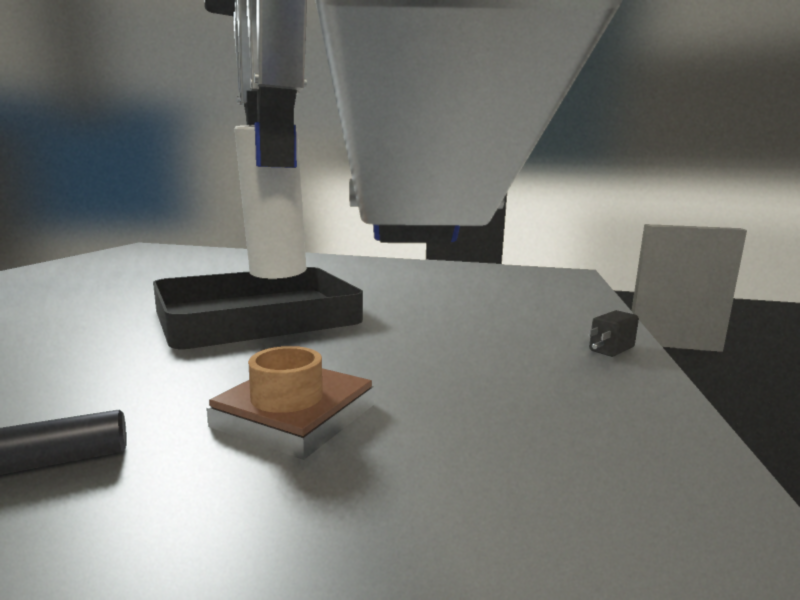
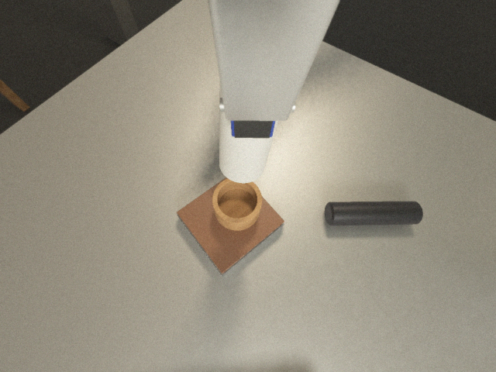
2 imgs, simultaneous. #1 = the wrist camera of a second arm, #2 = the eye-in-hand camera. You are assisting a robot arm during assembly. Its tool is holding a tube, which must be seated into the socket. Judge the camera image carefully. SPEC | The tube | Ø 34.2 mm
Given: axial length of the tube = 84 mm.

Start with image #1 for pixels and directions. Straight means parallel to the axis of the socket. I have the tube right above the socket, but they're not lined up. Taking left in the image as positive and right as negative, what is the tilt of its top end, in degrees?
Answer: 2°

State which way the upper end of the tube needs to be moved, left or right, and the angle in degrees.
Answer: Right, 2 degrees

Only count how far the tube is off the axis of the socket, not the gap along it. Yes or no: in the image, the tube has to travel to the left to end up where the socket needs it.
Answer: No

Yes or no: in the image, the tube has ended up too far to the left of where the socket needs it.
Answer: Yes

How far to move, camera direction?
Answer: 5.2 mm away from the camera.

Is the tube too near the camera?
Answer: Yes

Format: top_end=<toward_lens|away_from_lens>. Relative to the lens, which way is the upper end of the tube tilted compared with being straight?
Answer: top_end=toward_lens

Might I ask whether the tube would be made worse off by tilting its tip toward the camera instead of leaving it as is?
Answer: No
